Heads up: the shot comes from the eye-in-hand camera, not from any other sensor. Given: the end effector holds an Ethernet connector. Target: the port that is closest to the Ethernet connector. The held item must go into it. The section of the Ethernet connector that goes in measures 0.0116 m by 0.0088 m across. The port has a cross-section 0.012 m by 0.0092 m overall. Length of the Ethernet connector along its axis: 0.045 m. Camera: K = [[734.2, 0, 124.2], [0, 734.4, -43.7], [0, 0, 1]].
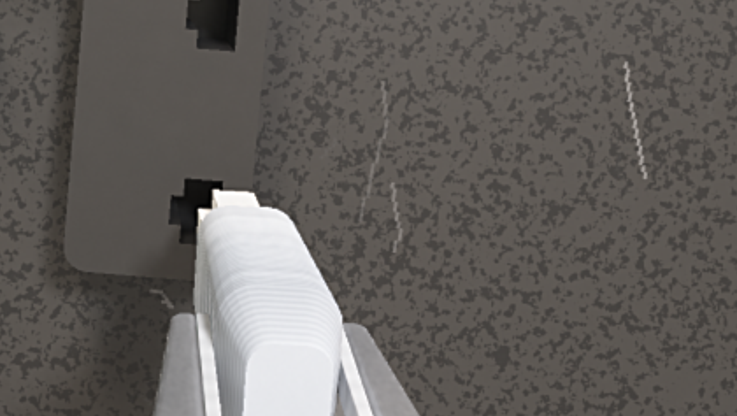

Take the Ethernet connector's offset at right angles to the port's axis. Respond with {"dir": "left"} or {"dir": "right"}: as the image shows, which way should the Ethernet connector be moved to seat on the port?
{"dir": "left"}
